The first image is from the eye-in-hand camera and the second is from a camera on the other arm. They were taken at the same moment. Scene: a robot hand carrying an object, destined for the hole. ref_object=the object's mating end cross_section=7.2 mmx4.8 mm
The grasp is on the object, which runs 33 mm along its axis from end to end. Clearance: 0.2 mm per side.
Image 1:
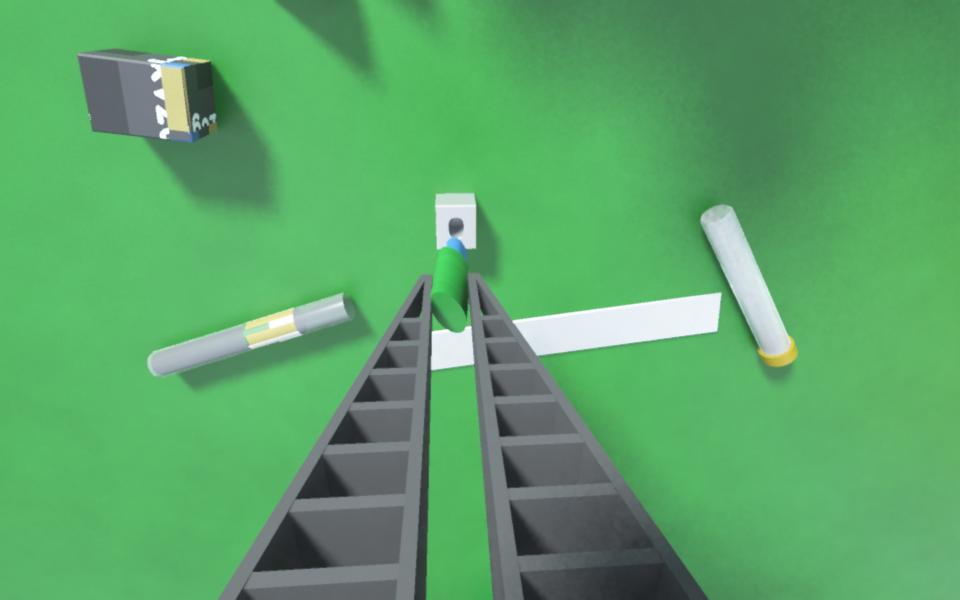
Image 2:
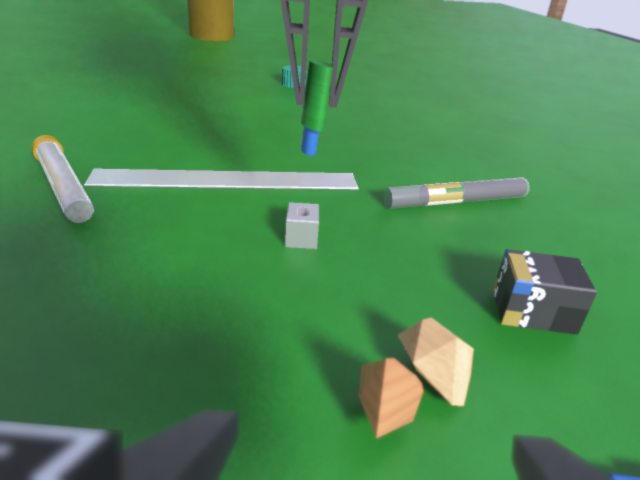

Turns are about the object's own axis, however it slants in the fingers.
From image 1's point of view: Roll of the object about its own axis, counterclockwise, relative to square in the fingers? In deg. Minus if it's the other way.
28

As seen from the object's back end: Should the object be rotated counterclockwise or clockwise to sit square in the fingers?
Clockwise

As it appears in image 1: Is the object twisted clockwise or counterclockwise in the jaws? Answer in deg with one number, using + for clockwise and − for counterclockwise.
-28

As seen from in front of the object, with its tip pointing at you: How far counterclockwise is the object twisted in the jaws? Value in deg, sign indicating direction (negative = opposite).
-28
